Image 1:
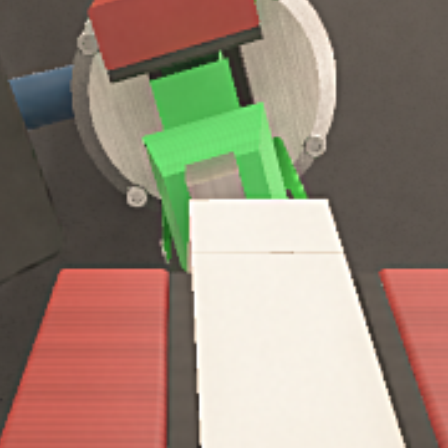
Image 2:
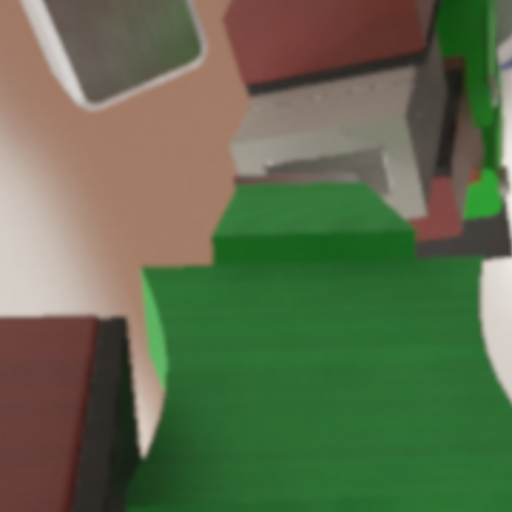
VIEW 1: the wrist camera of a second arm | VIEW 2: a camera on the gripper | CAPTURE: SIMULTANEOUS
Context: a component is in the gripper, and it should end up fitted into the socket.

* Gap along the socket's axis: 6 mm
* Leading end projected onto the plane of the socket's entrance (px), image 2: [304, 168]
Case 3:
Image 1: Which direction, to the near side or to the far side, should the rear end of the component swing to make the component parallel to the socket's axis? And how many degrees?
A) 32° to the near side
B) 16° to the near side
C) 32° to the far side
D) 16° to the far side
B
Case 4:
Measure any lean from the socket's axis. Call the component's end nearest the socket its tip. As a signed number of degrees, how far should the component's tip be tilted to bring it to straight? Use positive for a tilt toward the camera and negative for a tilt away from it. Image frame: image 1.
-16°
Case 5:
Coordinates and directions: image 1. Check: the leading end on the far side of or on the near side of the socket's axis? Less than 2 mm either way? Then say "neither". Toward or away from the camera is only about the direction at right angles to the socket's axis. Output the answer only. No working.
Near side
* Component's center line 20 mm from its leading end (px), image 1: [220, 187]
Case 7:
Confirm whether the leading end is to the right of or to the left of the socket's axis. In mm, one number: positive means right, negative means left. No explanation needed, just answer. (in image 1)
-2
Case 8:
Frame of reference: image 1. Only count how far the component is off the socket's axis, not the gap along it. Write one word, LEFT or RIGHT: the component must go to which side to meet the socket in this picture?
RIGHT
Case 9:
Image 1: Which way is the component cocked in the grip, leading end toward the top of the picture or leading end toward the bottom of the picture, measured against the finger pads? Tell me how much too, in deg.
0°
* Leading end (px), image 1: [229, 236]
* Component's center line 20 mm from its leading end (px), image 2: [311, 305]
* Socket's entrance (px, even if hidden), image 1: [251, 288]
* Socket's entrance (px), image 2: [328, 180]
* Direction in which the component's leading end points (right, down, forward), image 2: [-0.04, -0.60, 0.80]
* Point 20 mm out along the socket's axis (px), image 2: [292, 289]
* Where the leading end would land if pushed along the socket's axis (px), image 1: [232, 269]
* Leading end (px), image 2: [294, 195]
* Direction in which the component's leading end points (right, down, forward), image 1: [-0.01, 0.33, -0.94]
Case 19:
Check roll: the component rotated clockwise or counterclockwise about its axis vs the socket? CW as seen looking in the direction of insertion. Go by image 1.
Clockwise
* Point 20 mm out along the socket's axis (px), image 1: [236, 184]
